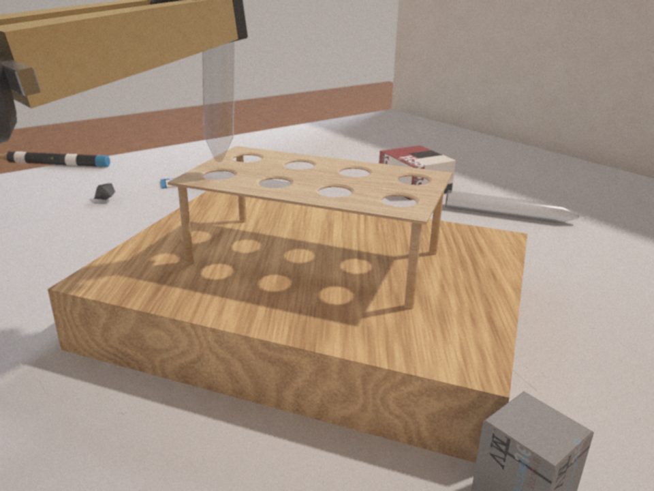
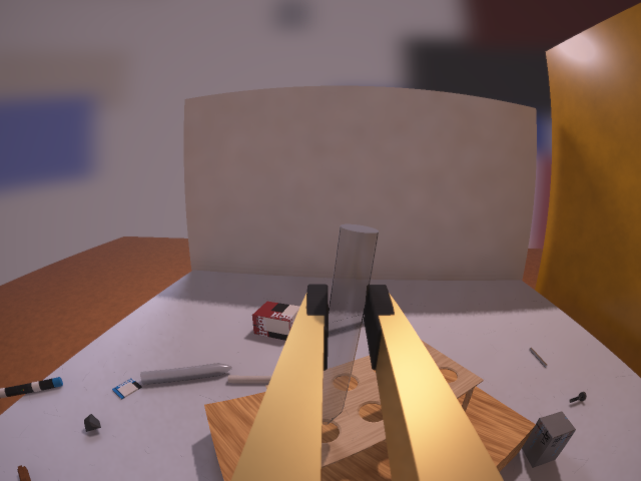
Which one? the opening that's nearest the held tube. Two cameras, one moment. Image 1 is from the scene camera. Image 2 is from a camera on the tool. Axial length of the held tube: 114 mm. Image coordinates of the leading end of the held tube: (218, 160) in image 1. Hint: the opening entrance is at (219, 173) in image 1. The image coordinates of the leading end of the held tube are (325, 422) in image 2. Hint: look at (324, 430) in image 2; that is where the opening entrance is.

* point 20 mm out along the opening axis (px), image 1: (216, 139)
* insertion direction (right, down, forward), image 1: [-0.02, 0.90, 0.43]
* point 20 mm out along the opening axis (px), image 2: (324, 408)
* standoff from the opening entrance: 8 mm
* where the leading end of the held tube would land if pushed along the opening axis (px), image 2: (325, 430)
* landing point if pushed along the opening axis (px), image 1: (219, 174)
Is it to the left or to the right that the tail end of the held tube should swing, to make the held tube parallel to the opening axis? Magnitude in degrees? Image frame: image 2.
left, 6 degrees
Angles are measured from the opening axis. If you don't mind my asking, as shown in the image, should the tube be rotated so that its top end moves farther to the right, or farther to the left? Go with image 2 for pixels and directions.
Its top end should move 6° farther to the left.
